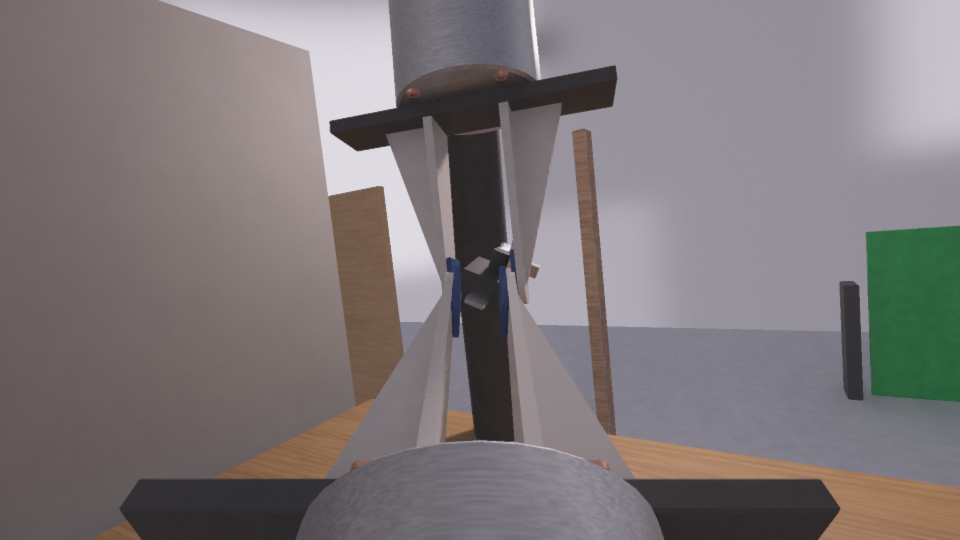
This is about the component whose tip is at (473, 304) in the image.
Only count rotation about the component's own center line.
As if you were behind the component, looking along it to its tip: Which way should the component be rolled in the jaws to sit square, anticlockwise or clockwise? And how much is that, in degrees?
26.6° clockwise
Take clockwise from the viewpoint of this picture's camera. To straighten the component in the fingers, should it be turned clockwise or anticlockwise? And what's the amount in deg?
26.6° anticlockwise
